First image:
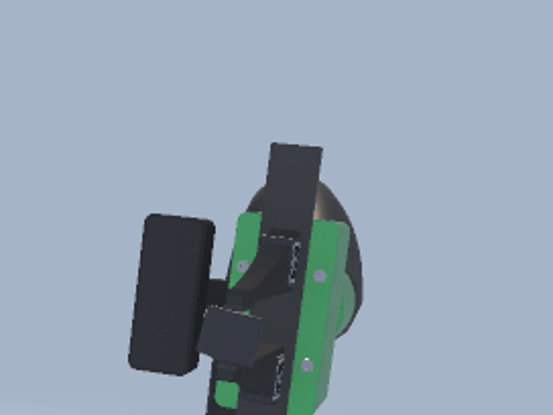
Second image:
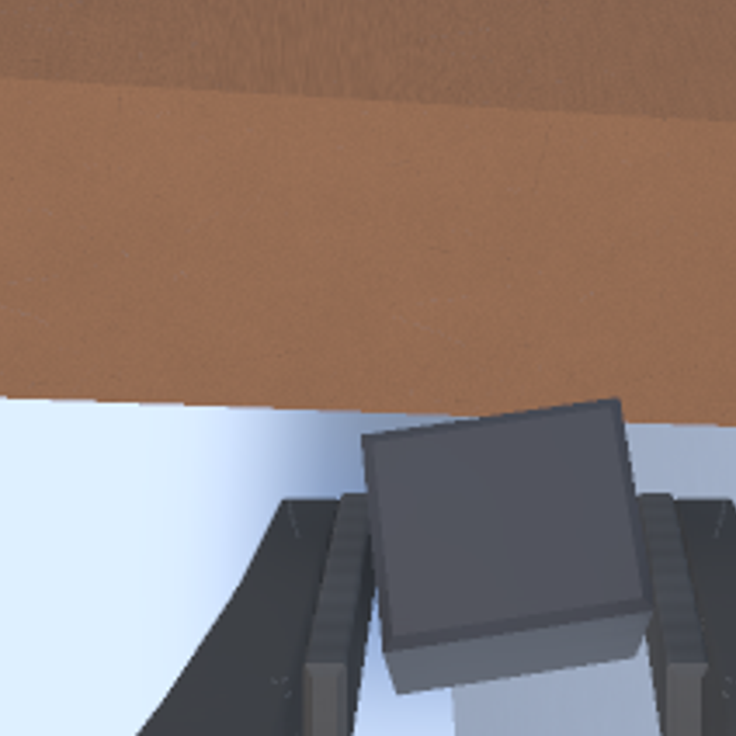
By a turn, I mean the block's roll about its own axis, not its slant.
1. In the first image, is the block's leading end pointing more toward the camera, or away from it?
Toward
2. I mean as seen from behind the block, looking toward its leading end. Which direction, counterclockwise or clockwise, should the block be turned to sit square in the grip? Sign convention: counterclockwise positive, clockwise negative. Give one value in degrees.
-8
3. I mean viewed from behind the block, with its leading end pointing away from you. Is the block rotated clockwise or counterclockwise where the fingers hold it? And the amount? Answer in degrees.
Counterclockwise, 8°
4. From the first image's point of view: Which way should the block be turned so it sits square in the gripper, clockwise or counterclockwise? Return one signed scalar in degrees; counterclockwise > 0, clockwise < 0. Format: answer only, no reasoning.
+8
